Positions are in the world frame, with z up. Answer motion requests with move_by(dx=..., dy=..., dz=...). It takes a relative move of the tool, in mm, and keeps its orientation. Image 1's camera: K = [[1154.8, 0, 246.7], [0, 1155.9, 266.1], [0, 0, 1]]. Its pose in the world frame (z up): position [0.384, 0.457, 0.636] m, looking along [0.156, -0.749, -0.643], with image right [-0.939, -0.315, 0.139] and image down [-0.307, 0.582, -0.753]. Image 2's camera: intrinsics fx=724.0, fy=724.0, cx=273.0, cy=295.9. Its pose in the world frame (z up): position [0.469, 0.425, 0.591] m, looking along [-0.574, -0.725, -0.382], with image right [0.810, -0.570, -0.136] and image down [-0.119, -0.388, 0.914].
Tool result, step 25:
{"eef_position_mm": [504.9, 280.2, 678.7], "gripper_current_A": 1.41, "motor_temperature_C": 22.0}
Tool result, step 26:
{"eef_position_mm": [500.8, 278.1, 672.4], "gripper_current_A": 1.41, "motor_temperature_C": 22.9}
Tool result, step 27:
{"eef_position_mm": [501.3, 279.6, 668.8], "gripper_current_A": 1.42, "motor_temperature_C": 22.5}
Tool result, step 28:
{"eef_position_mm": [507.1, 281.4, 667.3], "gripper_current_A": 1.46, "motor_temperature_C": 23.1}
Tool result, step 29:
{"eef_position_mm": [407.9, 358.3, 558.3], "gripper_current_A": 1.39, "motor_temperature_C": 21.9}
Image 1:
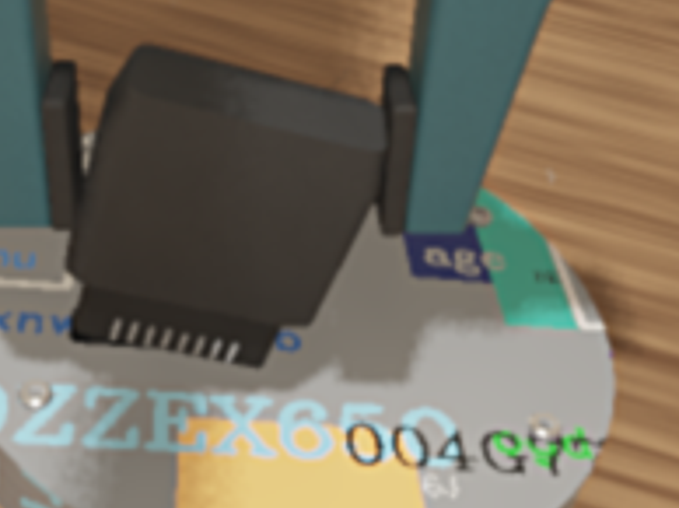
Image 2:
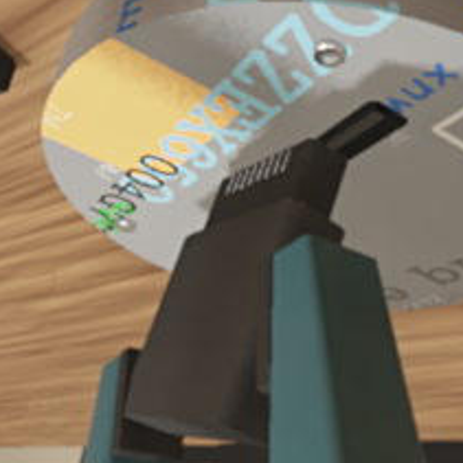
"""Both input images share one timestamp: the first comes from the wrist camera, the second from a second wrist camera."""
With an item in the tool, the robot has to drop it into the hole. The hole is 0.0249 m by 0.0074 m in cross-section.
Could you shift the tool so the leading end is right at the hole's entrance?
move_by(dx=3.7, dy=-8.2, dz=-8.5)
